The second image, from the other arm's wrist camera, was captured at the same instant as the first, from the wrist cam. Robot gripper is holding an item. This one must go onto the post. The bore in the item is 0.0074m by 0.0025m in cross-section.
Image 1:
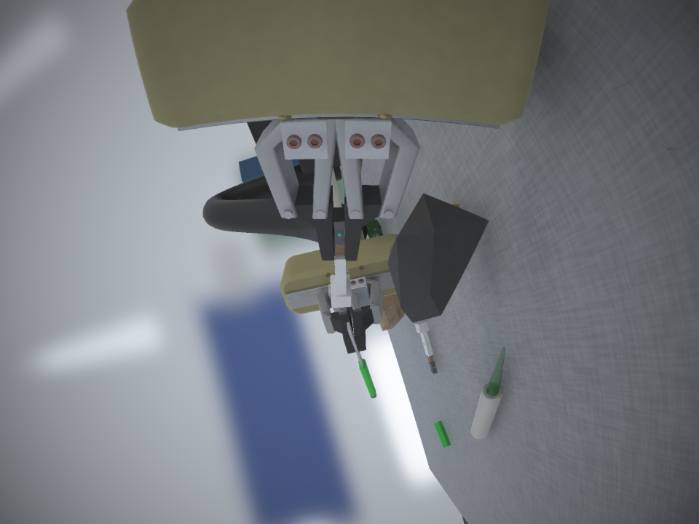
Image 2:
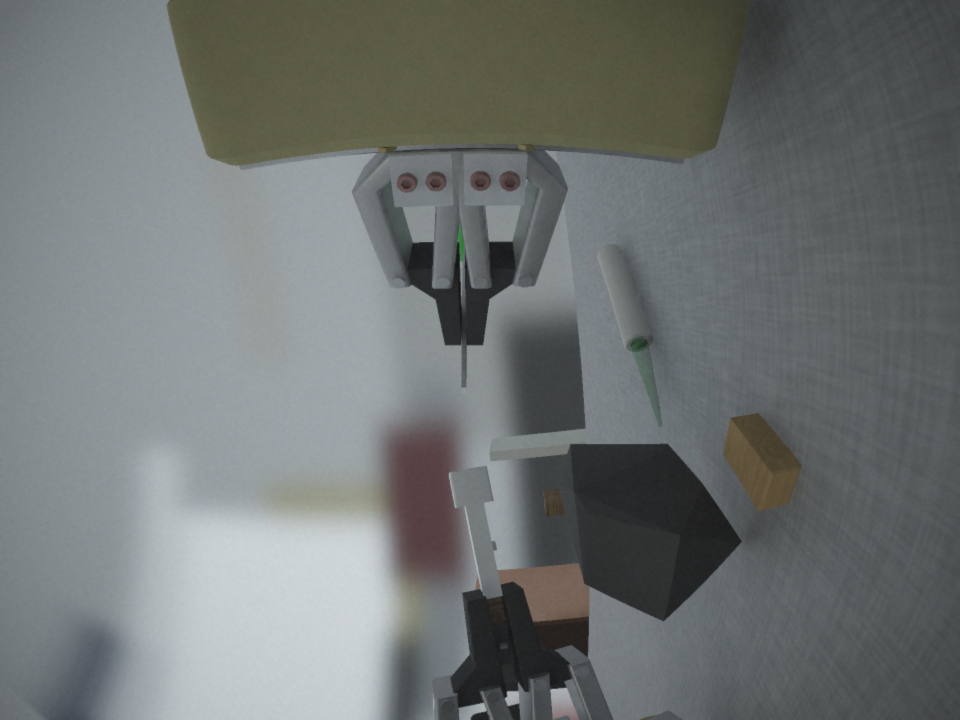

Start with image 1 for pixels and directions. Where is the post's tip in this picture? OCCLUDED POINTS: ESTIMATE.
(348, 326)
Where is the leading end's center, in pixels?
(340, 296)
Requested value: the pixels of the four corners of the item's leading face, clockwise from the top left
(330, 286), (349, 285), (351, 307), (331, 308)
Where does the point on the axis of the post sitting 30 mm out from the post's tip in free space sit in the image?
(339, 301)
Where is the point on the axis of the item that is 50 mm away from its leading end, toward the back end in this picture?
(339, 243)
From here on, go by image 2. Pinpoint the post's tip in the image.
(463, 390)
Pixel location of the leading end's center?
(466, 470)
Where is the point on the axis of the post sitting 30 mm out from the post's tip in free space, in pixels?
(463, 469)
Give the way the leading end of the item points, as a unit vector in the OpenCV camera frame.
[-0.19, -0.93, 0.31]
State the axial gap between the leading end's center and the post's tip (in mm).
31.0 mm
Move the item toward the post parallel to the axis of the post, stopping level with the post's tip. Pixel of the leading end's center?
(467, 387)
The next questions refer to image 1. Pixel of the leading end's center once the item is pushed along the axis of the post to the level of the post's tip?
(349, 322)
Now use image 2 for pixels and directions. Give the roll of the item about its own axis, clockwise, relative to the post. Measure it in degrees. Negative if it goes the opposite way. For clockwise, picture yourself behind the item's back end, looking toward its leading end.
+3.3
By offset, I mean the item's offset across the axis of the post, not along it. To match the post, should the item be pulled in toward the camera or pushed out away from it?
Pushed out
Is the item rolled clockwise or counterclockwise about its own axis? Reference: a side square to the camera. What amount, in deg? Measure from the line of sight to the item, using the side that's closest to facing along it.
clockwise, 3.3 deg
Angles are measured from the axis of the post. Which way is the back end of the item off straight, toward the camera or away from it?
Away from the camera, by 4.8°.
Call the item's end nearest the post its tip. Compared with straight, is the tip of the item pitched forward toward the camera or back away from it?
The tip is pitched forward toward the camera.
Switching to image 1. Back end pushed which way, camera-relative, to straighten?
Away from the camera.
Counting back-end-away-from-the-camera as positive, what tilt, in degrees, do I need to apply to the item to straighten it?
6.8 degrees
